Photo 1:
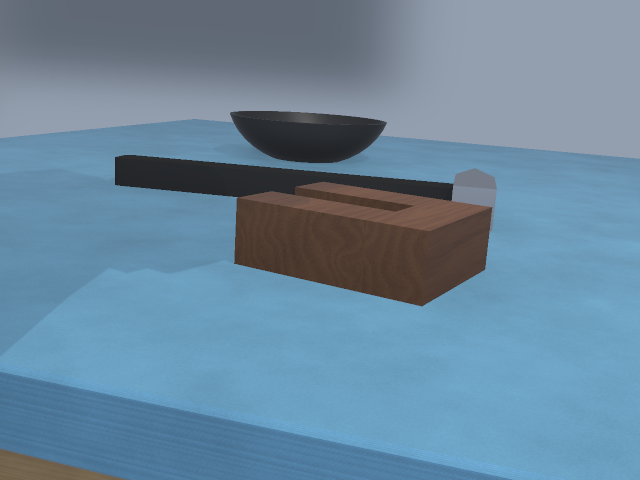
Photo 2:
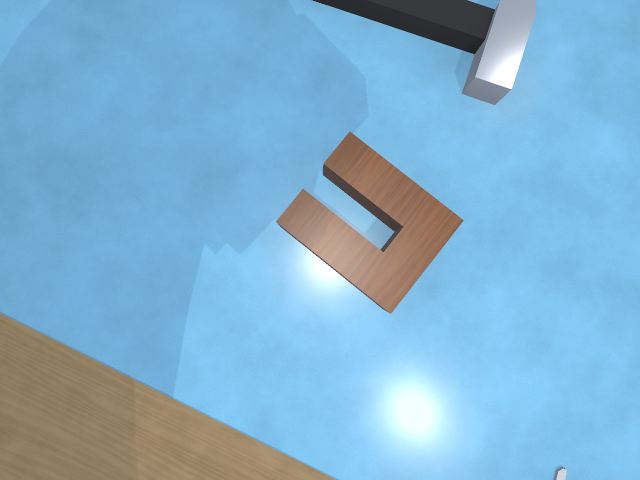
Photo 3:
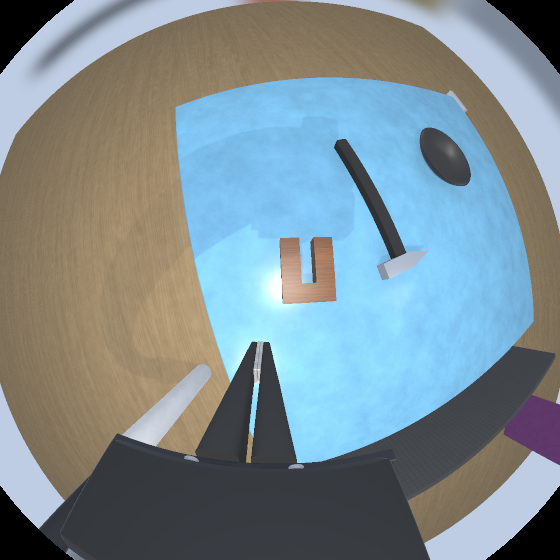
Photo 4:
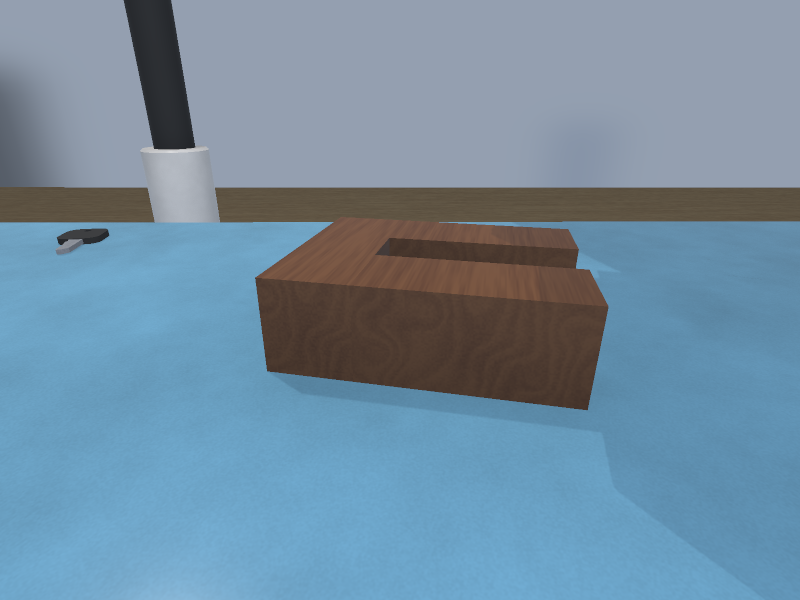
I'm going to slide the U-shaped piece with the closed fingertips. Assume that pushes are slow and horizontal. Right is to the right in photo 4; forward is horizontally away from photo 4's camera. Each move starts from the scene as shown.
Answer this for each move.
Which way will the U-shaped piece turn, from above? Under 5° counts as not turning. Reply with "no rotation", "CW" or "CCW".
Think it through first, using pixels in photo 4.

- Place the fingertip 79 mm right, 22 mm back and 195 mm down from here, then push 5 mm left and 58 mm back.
Center of mass: (426, 290)
Path: (470, 270) to (477, 321)
Looking along the push, its line passes 20 mm left of the center of mass.
Pushing on the left turns it clockwise.
Answer: CW

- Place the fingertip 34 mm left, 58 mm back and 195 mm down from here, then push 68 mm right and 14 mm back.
Center of mass: (426, 290)
Path: (215, 297) to (374, 312)
The line of the push goes through the center of mass.
That leaves almost no lever to turn it.
Answer: no rotation

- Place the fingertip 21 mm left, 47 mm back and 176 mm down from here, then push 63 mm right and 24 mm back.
Center of mass: (426, 290)
Path: (248, 248) to (393, 268)
Looking along the push, its line passes 1 mm left of the center of mass.
That leaves almost no lever to turn it.
Answer: no rotation
